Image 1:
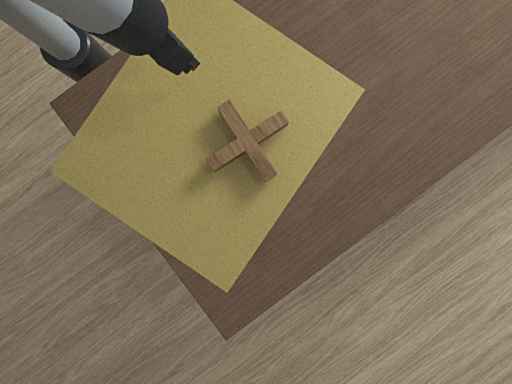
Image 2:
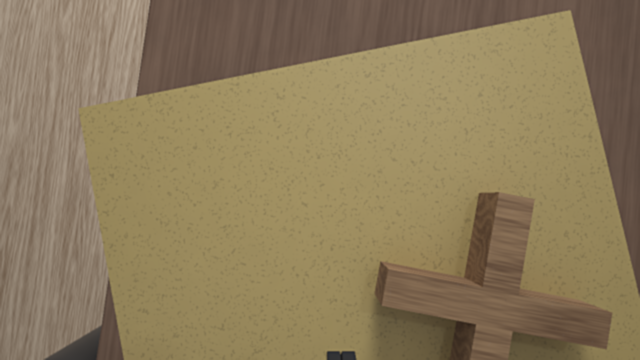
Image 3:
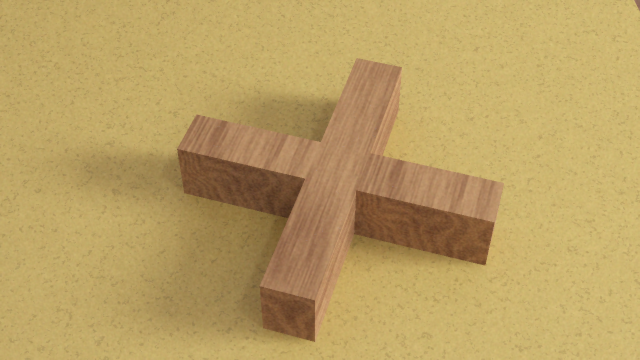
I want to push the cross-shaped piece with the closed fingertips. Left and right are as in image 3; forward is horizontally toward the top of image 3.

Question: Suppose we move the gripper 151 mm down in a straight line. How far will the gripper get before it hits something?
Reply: About 145 mm
